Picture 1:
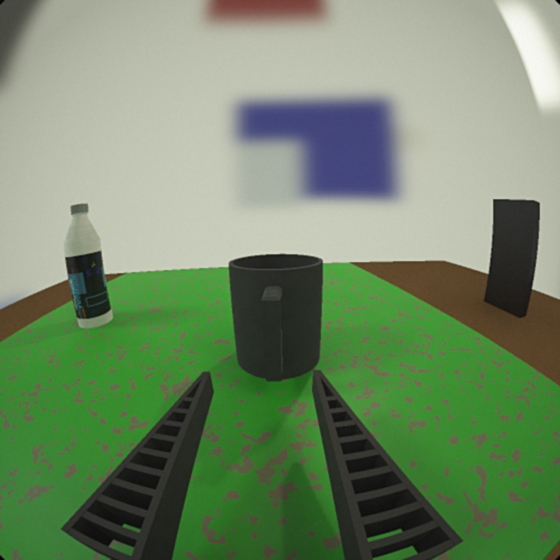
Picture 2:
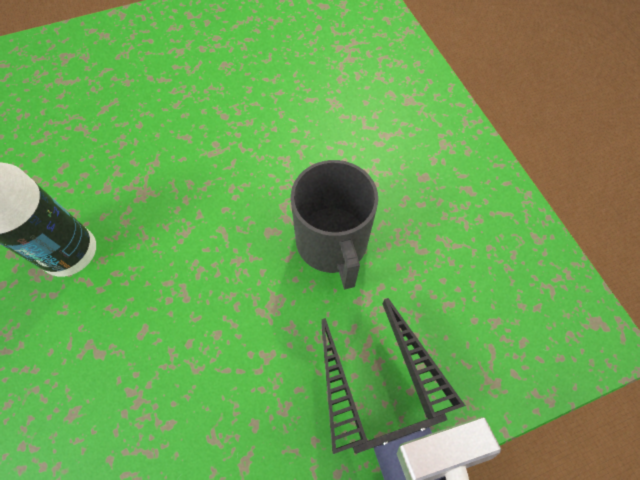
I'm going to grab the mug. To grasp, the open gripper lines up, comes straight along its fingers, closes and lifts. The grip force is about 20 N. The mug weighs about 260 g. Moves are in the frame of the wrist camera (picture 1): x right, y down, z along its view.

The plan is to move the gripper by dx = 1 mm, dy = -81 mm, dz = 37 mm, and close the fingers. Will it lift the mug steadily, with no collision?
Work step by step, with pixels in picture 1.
Open fingertips: [224, 254] and [308, 251]
Their height above the table: 111 mm
Way in: clear.
Between the pads: nothing. They close 17 mm to the side of it.
Answer: No

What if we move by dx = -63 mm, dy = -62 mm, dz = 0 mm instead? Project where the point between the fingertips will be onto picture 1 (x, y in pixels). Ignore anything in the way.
[158, 279]

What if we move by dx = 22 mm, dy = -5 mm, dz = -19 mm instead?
[301, 388]

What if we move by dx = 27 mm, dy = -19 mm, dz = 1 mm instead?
[306, 352]

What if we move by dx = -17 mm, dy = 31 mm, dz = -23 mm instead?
[229, 444]

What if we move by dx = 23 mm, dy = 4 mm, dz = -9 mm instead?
[301, 395]

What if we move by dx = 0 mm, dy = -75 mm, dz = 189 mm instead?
[271, 269]

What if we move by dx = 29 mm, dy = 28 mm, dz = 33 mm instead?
[303, 398]
